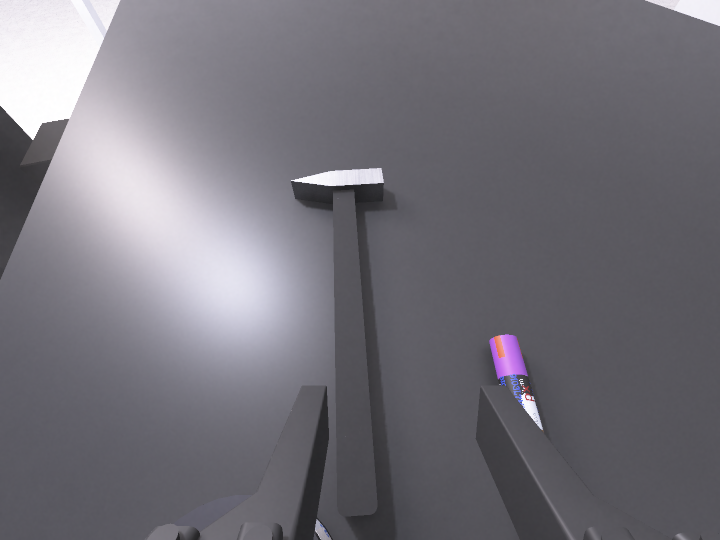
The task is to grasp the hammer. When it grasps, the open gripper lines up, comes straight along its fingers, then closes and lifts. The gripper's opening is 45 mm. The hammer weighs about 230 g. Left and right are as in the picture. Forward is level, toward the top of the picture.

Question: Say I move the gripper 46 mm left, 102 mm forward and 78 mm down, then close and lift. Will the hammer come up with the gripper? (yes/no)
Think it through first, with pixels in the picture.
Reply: Open fingertips: [283, 280] and [348, 279]
Their height above the table: 11 mm
Way in: a finger hits the hammer at [357, 300].
Answer: no

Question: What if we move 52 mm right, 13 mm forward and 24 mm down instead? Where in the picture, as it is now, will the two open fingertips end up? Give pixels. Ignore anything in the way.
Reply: [471, 388] and [590, 389]

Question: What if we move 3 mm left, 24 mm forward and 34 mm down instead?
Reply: [332, 369] and [436, 369]

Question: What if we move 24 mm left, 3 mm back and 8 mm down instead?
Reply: [254, 429] and [395, 429]

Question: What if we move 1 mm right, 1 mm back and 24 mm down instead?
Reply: [337, 430] and [462, 430]
